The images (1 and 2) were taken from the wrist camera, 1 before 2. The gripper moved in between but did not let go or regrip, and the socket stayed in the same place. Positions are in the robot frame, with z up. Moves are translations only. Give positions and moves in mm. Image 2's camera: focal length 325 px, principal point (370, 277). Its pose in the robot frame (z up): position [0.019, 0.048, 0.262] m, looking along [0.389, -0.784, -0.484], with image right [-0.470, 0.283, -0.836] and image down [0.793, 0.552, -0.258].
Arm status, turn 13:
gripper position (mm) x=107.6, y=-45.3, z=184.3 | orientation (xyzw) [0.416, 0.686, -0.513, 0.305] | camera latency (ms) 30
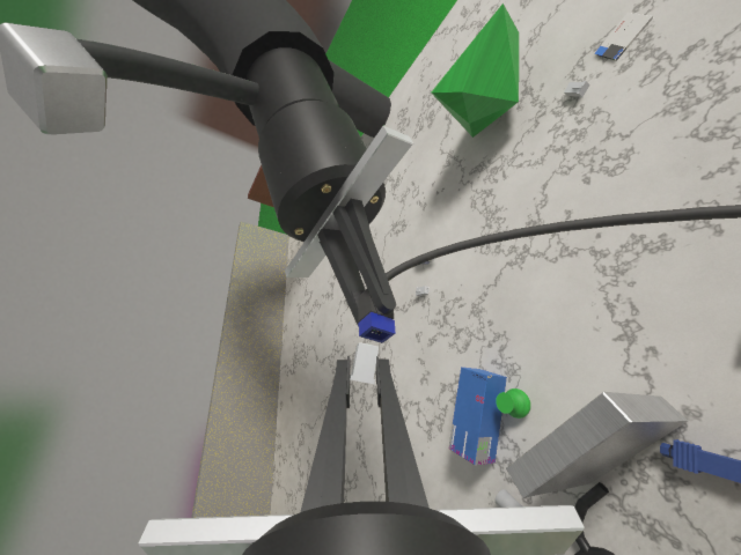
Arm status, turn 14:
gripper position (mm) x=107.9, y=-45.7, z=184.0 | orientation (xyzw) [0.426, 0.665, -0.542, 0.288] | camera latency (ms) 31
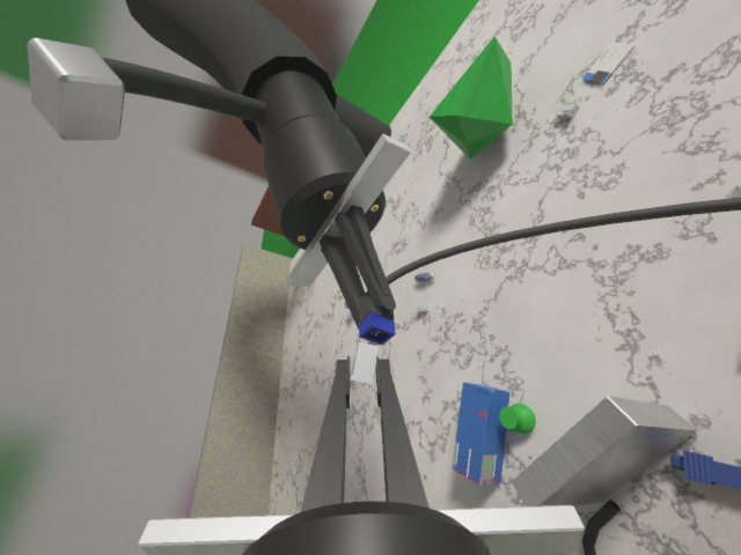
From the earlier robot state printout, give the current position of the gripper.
x=107.9, y=-45.7, z=184.0
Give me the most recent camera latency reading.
31 ms
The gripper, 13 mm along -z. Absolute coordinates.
x=107.9, y=-45.7, z=171.0
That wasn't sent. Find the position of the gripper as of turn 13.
x=107.6, y=-45.3, z=184.3
